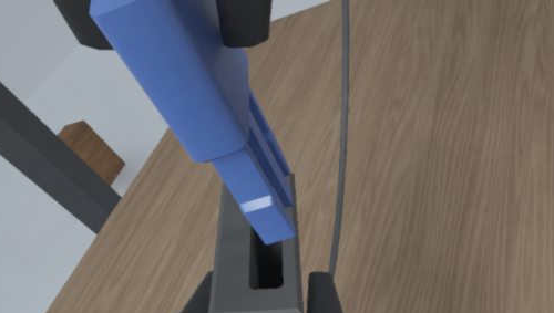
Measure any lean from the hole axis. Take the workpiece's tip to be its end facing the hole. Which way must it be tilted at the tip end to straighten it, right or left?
left
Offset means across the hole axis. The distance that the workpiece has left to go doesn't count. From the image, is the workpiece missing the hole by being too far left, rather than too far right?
No
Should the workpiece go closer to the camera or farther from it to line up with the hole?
Farther
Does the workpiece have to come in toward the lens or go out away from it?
out
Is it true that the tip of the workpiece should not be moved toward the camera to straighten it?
No
